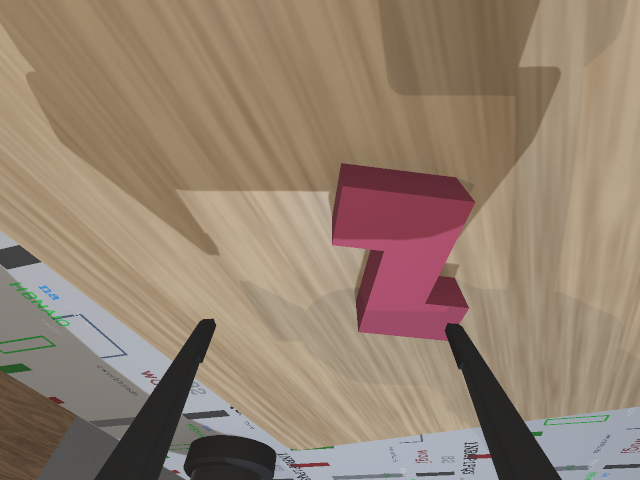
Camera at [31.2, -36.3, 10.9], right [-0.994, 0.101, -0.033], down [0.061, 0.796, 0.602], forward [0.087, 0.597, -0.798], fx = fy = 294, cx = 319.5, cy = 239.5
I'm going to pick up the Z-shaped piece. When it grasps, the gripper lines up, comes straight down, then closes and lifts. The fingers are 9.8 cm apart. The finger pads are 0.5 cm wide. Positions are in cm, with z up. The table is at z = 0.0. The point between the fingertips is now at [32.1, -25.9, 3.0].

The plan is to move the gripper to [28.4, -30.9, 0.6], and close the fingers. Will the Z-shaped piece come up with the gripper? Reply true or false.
false

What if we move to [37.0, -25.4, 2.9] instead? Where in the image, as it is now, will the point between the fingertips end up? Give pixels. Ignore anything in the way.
[221, 332]

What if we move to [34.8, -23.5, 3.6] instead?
[275, 368]
